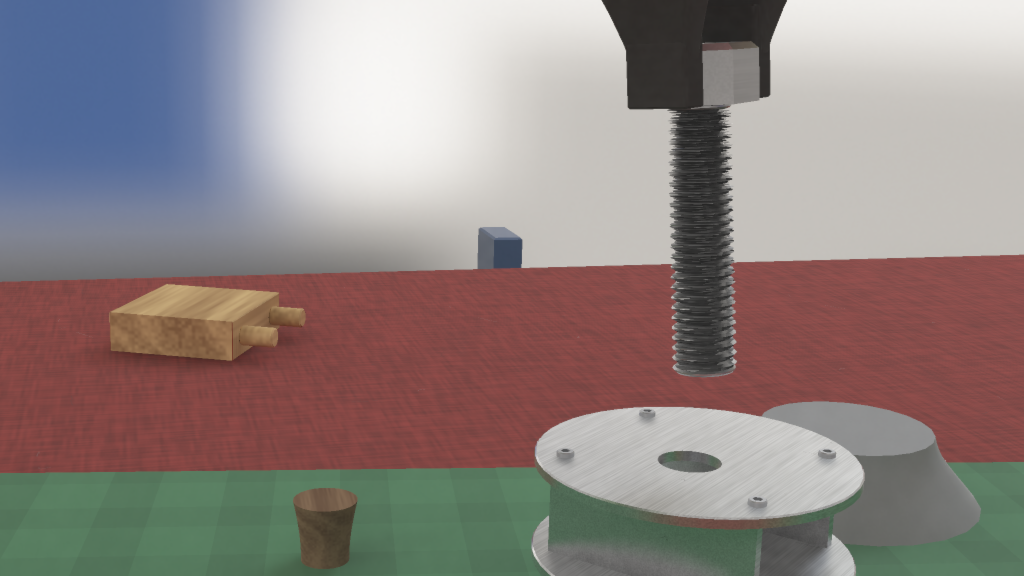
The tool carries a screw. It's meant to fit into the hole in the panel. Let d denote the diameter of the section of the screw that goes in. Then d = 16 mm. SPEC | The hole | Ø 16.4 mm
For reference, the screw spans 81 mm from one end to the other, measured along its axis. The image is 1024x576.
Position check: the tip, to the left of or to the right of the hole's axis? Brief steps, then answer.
Tip at [704, 370], hole at [689, 461]
Gap along the axis ≈ 25.6 mm
Pushed straight in, it lands at [698, 467]
Its miss has a component of 9.1 px to the right
Scale that way ≈ 3.96 px/mm
Offset = 9.1 / 3.96 = 2.3 mm
Answer: right
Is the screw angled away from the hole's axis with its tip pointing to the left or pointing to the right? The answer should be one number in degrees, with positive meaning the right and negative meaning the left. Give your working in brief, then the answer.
Tip at [704, 370]
50 mm back along its center line: [700, 170]
If it were straight, that would be at [717, 171]
The difference has a component of 16.7 px to the left
At about 4.16 px/mm, that's 16.7 / 4.16 = 4.0 mm
Its tail end leans asin(4.0 / 50) = 5° that way, so its tip points to the right
Answer: +5
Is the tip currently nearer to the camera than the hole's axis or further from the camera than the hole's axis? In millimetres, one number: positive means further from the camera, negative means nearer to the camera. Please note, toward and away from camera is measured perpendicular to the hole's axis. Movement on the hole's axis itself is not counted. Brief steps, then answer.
Tip at [704, 370], hole at [689, 461]
Gap along the axis ≈ 25.6 mm
Pushed straight in, it lands at [698, 467]
Its miss has a component of 5.1 px nearer to the camera
Scale that way ≈ 1.32 px/mm
Offset = 5.1 / 1.32 = 3.9 mm
Answer: -3.9
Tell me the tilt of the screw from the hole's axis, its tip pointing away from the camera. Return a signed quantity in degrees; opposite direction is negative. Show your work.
Tip at [704, 370]
50 mm back along its center line: [700, 170]
If it were straight, that would be at [717, 171]
The difference has a component of 0.7 px further from the camera
At about 0.53 px/mm, that's 0.7 / 0.53 = 1.3 mm
Its tail end leans asin(1.3 / 50) = 1° that way, so its tip points nearer to the camera
Answer: -1
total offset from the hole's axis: 4.5 mm
